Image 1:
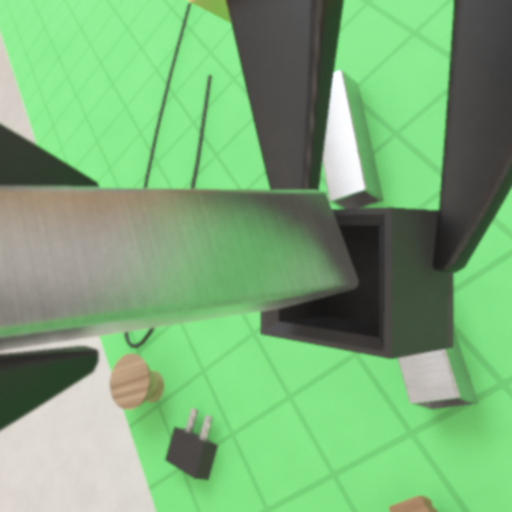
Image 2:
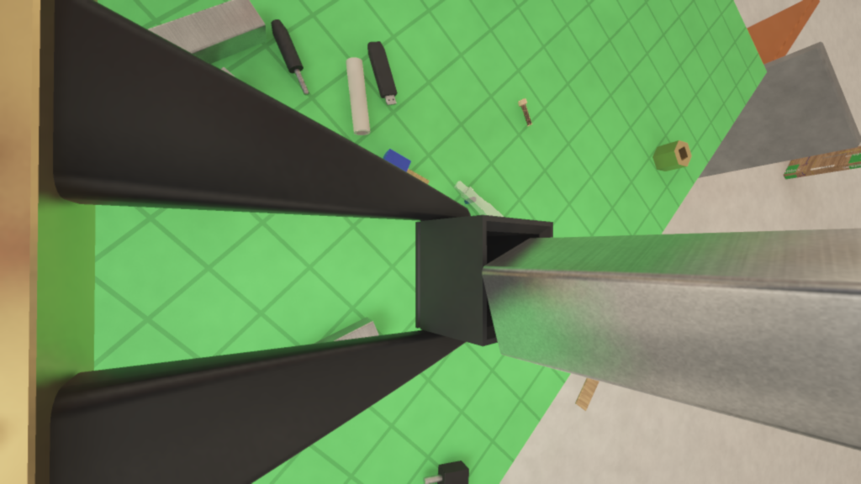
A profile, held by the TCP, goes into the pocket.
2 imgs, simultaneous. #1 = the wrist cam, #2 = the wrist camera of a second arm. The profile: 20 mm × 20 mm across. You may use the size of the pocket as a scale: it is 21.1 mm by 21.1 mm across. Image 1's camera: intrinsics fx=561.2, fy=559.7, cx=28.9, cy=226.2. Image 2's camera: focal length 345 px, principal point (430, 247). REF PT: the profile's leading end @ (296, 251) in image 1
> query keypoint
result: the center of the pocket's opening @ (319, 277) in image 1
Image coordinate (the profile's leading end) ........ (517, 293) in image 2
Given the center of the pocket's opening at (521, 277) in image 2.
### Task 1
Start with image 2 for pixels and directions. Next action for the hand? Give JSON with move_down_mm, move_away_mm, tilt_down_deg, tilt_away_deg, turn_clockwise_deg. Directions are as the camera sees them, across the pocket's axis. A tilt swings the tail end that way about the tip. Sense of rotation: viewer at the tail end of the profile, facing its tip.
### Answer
{"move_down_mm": -3.8, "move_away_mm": 4.6, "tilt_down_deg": 0, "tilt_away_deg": -2, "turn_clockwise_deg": 20}

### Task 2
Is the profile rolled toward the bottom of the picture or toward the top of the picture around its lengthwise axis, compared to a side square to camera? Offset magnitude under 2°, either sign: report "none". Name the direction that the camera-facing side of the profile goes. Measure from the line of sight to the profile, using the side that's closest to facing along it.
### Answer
Down

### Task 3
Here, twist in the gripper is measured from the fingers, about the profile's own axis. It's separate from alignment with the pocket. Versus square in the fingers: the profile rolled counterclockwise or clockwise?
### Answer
Counterclockwise
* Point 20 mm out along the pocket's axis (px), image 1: (253, 280)
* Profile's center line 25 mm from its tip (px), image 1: (210, 258)
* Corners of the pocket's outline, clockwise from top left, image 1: (273, 225), (373, 224), (372, 338), (272, 322)
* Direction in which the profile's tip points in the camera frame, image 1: [0.86, -0.02, 0.50]
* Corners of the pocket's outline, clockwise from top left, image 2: (492, 230), (546, 233), (546, 316), (492, 328)
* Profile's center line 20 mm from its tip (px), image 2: (615, 304)
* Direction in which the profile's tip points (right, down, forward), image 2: [-0.68, 0.01, 0.74]
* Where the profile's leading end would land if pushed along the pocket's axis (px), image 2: (508, 292)
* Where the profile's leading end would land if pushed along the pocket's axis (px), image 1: (304, 251)
